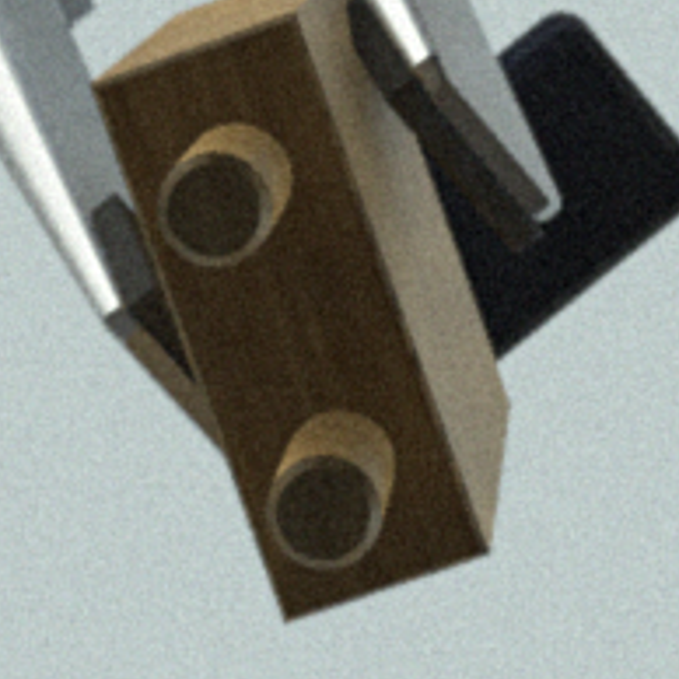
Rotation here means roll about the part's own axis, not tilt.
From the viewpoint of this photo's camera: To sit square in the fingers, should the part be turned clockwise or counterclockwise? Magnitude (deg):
Counterclockwise, 19°
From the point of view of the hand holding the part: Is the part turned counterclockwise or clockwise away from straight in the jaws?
Counterclockwise
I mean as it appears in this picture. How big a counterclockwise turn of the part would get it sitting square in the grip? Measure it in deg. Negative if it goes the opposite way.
19
